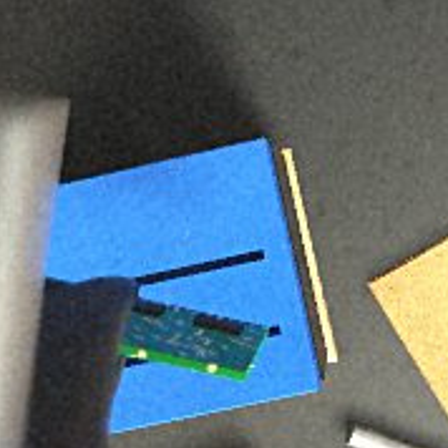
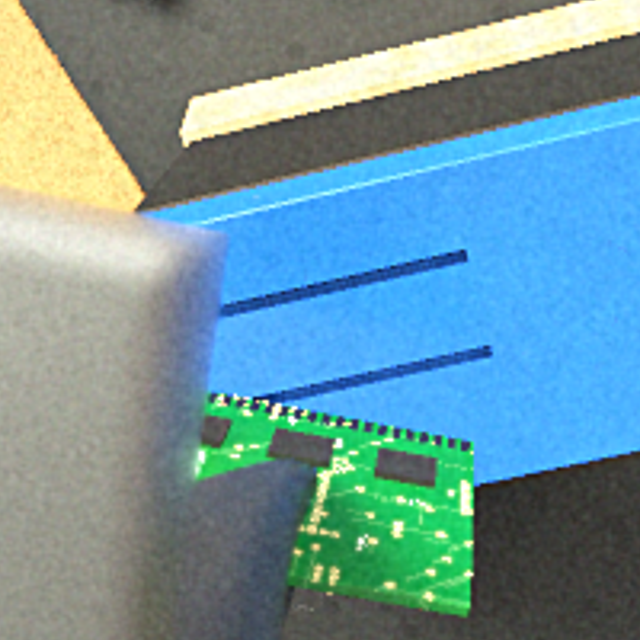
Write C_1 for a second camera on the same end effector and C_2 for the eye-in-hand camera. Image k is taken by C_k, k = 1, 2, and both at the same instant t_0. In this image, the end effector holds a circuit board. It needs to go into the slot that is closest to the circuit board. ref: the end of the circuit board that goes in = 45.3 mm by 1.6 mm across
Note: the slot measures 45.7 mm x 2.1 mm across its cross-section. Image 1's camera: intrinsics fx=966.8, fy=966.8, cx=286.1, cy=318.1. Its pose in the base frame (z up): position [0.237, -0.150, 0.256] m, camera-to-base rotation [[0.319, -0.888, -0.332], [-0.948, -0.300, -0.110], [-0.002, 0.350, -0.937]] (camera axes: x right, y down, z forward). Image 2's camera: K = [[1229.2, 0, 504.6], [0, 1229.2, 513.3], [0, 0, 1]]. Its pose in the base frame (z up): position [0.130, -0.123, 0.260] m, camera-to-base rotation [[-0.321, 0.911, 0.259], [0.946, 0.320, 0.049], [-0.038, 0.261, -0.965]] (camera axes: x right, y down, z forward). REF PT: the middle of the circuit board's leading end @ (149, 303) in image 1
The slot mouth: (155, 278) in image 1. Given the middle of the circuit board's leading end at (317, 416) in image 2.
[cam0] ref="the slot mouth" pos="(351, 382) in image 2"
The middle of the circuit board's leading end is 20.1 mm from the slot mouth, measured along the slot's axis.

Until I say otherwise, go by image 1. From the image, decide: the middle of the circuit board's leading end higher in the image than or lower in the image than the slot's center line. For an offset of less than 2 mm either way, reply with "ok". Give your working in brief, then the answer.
Leading end at (149, 303), slot at (155, 278)
Gap along the axis ≈ 20.1 mm
Pushed straight in, it lands at (169, 296)
Its miss has a component of 17.9 px toward the bottom of the picture
Scale that way ≈ 4.85 px/mm
Offset = 17.9 / 4.85 = 3.7 mm
So: lower
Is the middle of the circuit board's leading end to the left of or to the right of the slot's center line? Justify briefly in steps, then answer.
Leading end at (149, 303), slot at (155, 278)
Gap along the axis ≈ 20.1 mm
Pushed straight in, it lands at (169, 296)
Its miss has a component of 13.1 px right
Scale that way ≈ 4.81 px/mm
Offset = 13.1 / 4.81 = 2.7 mm
So: right
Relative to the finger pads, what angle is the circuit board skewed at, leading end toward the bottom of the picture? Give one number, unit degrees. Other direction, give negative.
10
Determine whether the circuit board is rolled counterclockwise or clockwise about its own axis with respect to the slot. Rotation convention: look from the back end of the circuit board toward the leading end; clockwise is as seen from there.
clockwise
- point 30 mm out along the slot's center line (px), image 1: (122, 287)
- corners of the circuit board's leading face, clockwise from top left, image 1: (33, 272), (267, 326), (265, 334), (31, 281)
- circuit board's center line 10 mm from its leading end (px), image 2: (308, 445)
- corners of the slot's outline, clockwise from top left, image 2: (211, 406), (490, 344), (493, 356), (215, 418)
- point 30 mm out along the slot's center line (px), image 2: (332, 471)
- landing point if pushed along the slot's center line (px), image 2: (331, 360)
